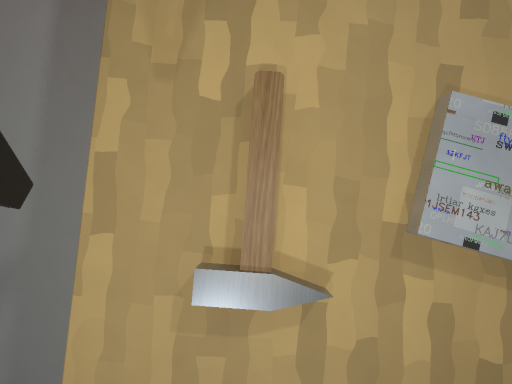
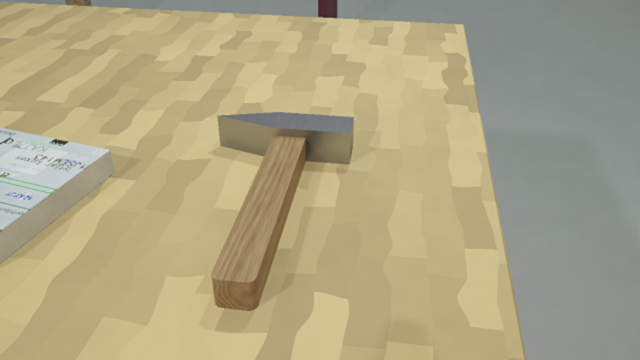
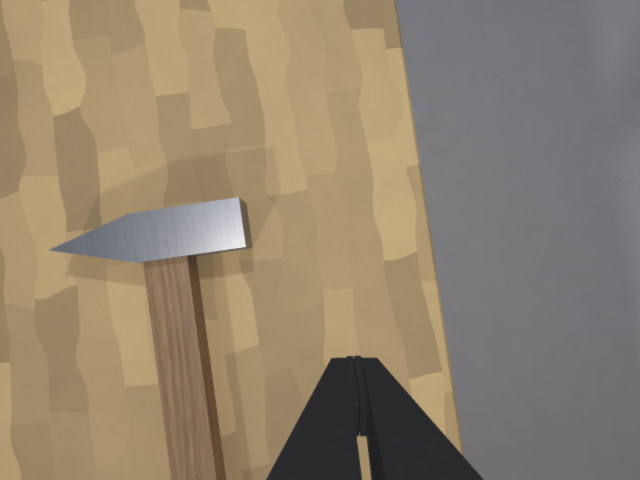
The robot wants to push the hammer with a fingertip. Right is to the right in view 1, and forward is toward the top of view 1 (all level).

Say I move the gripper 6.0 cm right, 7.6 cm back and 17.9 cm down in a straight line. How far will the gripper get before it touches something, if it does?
About 15.7 cm
